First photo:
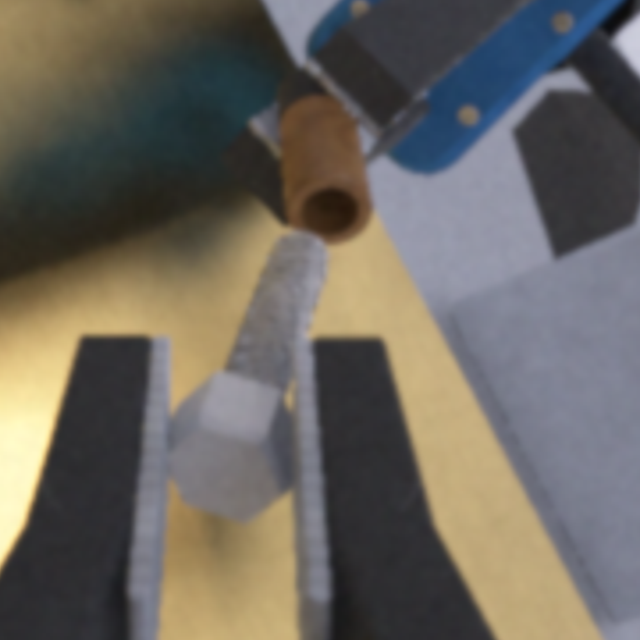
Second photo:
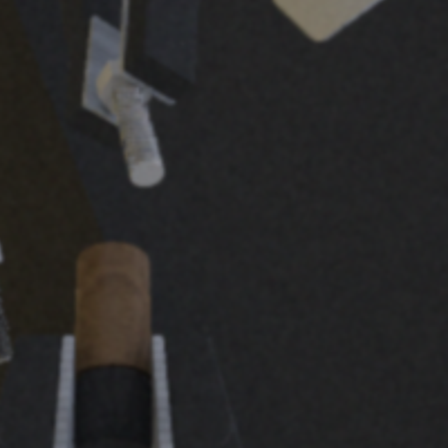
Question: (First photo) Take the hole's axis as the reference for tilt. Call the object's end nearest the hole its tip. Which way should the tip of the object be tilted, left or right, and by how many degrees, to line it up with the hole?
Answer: Left, 15 degrees

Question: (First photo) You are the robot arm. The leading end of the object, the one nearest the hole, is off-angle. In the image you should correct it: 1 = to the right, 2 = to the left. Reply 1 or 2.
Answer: 2

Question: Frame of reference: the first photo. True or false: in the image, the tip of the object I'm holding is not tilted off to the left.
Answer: True

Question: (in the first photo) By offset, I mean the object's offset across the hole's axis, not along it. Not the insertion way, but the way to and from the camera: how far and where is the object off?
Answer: 16.1 mm too close to the camera

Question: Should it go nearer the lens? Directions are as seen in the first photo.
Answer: No

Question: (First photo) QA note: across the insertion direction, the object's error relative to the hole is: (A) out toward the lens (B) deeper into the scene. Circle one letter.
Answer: A

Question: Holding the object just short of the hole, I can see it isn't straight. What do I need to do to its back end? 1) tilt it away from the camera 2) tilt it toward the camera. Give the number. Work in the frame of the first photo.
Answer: 1

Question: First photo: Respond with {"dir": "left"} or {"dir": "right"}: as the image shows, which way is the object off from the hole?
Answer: {"dir": "left"}

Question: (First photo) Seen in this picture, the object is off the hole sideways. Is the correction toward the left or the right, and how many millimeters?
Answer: Toward the right, 4.8 mm
